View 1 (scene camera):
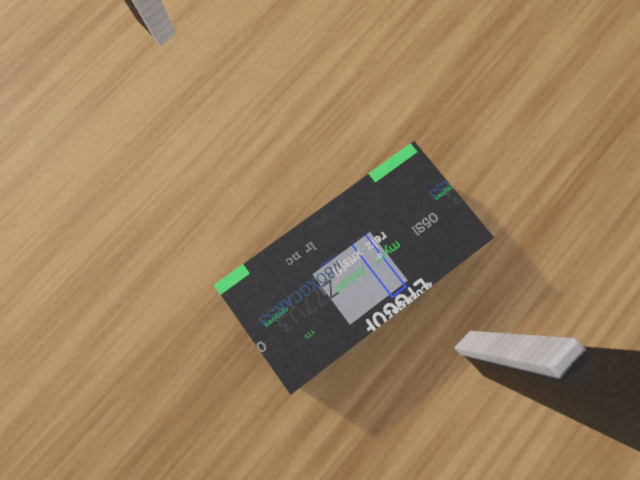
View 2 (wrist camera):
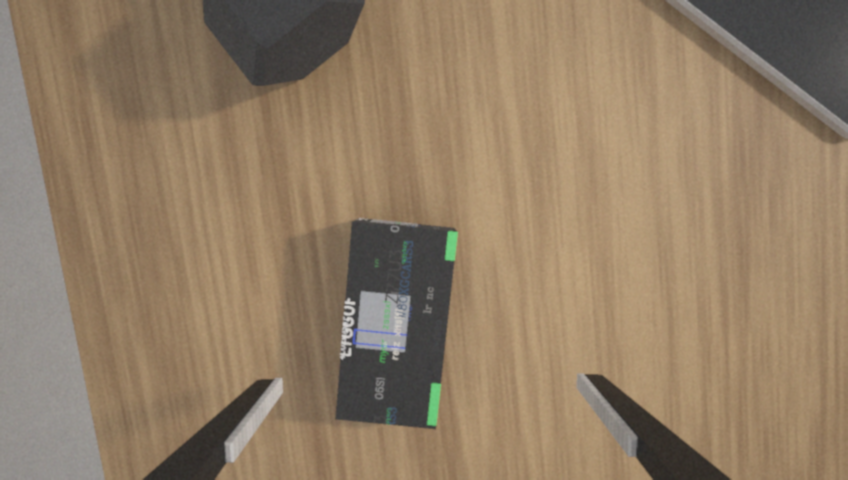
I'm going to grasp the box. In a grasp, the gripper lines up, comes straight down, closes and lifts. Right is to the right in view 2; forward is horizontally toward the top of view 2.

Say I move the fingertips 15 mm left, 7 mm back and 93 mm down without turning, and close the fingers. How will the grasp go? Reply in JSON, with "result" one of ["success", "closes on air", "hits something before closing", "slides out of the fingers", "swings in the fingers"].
{"result": "success"}

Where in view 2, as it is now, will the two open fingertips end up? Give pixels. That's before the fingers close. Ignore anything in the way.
[311, 320] and [487, 317]

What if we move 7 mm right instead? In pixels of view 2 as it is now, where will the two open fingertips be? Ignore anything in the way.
[306, 384] and [599, 380]

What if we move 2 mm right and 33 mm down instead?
[315, 348] and [553, 344]
